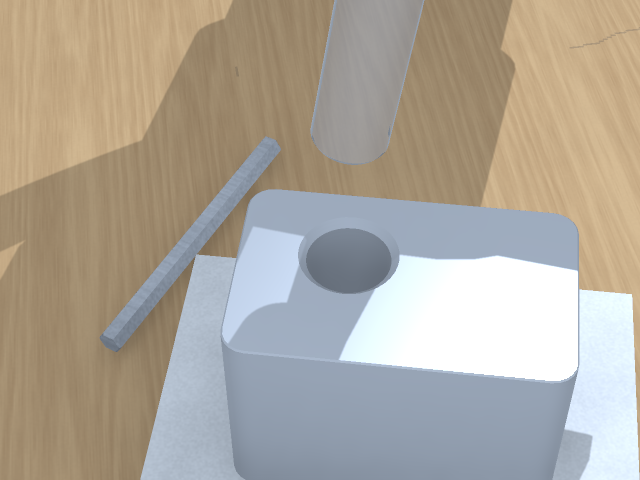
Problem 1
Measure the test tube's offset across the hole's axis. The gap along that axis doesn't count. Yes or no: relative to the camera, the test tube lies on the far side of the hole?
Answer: No
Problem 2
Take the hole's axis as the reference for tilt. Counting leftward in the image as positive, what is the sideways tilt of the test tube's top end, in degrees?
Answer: -9°
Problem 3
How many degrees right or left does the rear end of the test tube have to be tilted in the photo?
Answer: 9° left.
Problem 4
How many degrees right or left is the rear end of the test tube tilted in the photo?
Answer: 9° right.
